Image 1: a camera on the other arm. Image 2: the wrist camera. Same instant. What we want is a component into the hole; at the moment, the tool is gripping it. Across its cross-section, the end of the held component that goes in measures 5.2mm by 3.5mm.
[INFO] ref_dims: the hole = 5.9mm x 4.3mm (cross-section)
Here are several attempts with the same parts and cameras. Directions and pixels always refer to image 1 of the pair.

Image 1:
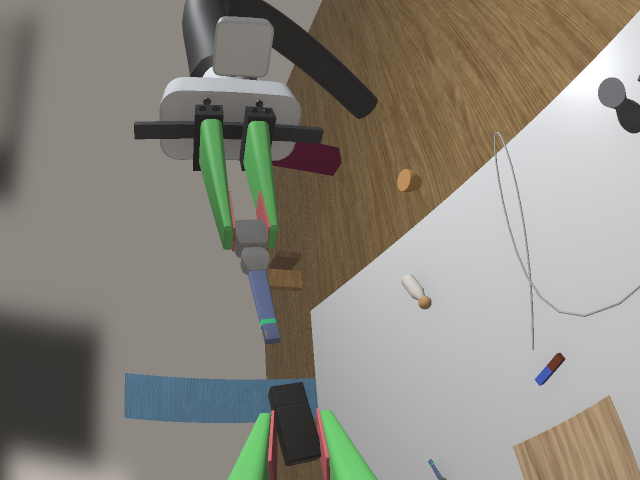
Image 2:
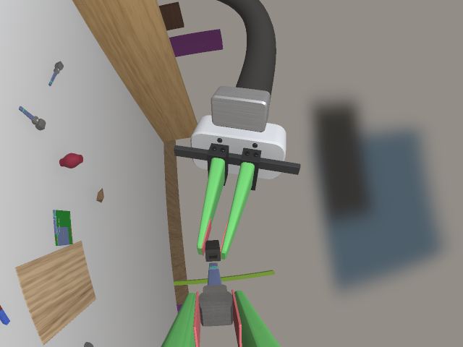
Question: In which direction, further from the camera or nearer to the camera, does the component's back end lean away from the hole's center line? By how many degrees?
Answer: 0°

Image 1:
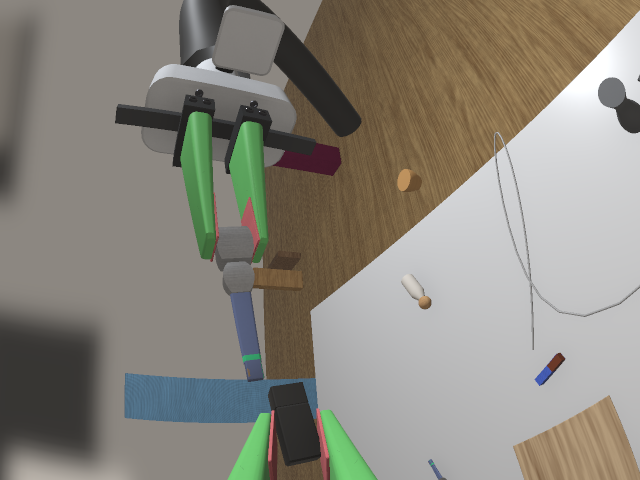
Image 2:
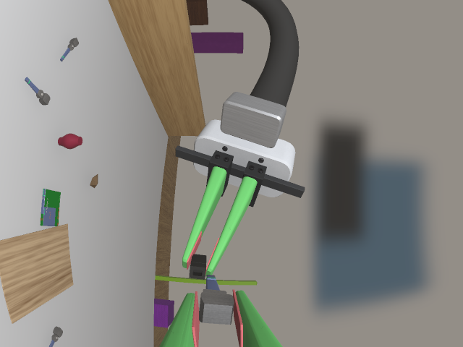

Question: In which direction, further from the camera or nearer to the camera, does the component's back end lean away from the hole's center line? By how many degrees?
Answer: 10° nearer

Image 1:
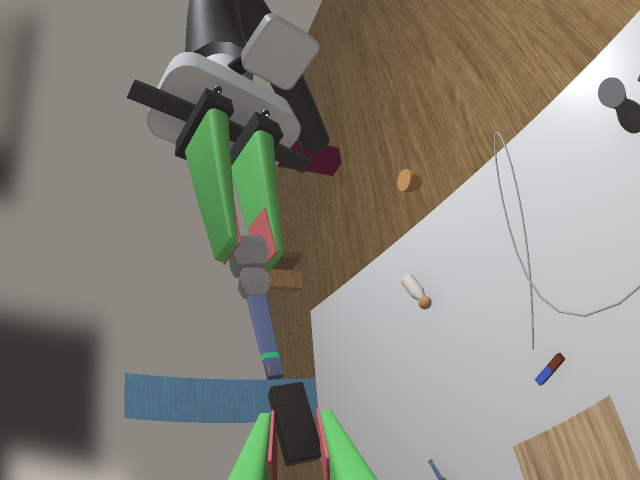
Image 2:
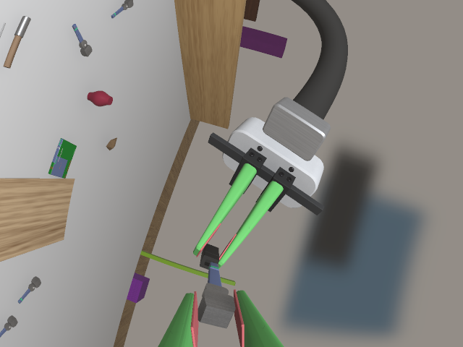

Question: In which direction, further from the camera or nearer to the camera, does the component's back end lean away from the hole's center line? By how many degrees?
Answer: 3° nearer

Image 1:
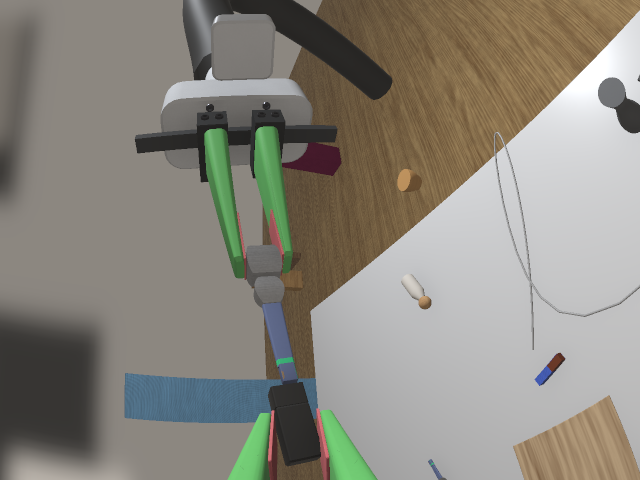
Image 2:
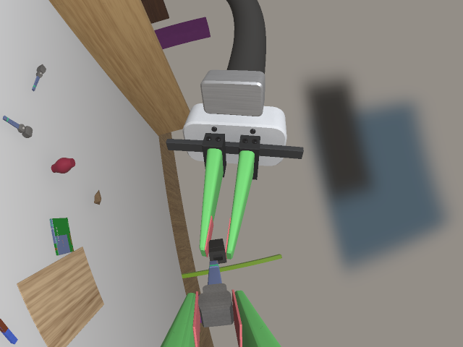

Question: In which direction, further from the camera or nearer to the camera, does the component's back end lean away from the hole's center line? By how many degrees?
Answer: 1° nearer
